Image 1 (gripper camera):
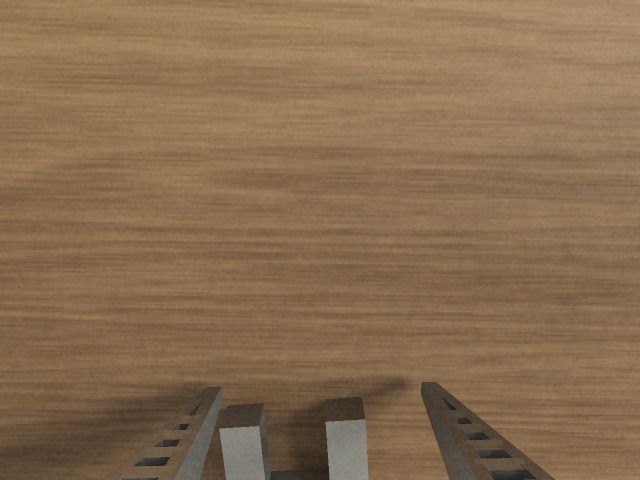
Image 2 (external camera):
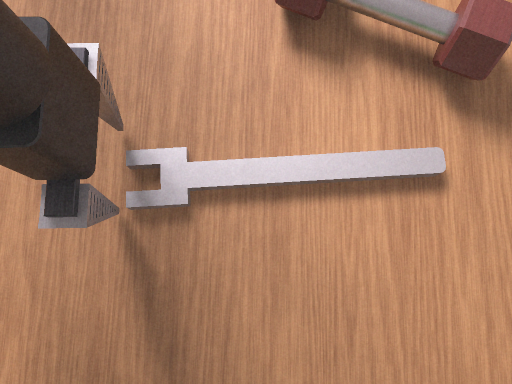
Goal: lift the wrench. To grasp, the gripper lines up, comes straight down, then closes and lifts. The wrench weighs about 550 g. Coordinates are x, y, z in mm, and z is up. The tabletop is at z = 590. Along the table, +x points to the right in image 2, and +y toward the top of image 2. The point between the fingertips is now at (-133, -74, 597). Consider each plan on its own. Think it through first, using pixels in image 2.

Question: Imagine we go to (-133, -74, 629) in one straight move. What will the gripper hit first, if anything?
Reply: Path of the gripper's tip: (118, 168) to (103, 157)
Height above the table: 7 mm to 39 mm
Nothing is in the way.
Answer: Nothing

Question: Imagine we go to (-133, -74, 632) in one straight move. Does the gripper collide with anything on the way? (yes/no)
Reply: Path of the gripper's tip: (118, 168) to (102, 156)
Height above the table: 7 mm to 42 mm
Nothing is in the way.
Answer: no

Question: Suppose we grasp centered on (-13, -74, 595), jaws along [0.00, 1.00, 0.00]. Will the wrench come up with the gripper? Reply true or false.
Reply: Open fingertips: (271, 208) and (270, 130)
Their height above the table: 5 mm
Way in: clear.
The fingers overlap it by 7 mm from their tips.
Width at the pads: 20 mm
Once gripped, the pads press on it head-on.
Weight: about 550 g
Center of mass: (270, 171), 1 mm horizontally from the middle of where it's gripped
The pads can hold that.
Answer: true

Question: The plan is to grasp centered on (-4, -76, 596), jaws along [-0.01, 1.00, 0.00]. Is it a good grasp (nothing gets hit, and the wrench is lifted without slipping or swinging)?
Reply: Open fingertips: (281, 132) and (283, 210)
Their height above the table: 6 mm
Way in: clear.
The fingers overlap it by 6 mm from their tips.
Width at the pads: 20 mm
Once gripped, the pads press on it head-on.
Weight: about 550 g
Center of mass: (270, 171), 9 mm horizontally from the middle of where it's gripped
The pads can hold that.
Answer: Yes

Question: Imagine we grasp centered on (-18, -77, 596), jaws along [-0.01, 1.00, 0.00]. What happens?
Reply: Open fingertips: (264, 133) and (265, 211)
Their height above the table: 6 mm
Way in: clear.
The fingers overlap it by 6 mm from their tips.
Width at the pads: 20 mm
Once gripped, the pads press on it head-on.
Weight: about 550 g
Center of mass: (270, 171), 5 mm horizontally from the middle of where it's gripped
The pads can hold that.
Answer: It's held firmly, and lifts cleanly.

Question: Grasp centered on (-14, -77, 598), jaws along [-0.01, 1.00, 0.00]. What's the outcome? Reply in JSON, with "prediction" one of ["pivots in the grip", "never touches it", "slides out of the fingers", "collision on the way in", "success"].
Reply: Open fingertips: (269, 132) and (270, 210)
Their height above the table: 8 mm
Way in: clear.
The fingers overlap it by 4 mm from their tips.
Width at the pads: 20 mm
Once gripped, the pads press on it head-on.
Weight: about 550 g
Center of mass: (270, 171), 0 mm horizontally from the middle of where it's gripped
The pads can hold that.
Answer: {"prediction": "success"}
